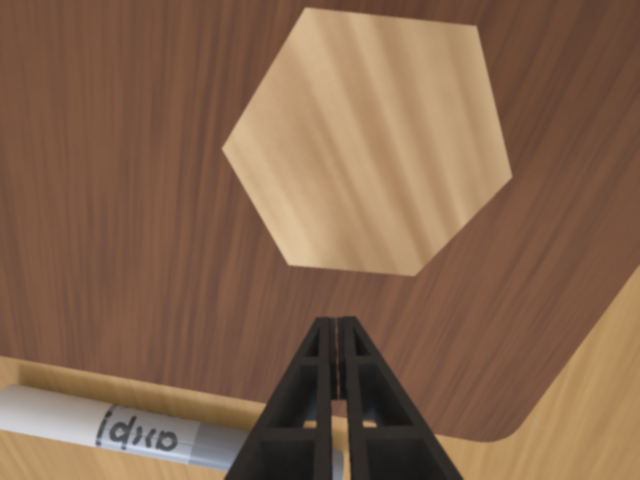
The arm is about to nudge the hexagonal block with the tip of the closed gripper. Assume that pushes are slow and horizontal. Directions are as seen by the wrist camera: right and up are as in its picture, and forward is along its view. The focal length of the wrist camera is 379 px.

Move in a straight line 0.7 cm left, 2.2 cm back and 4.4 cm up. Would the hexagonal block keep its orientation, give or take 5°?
No
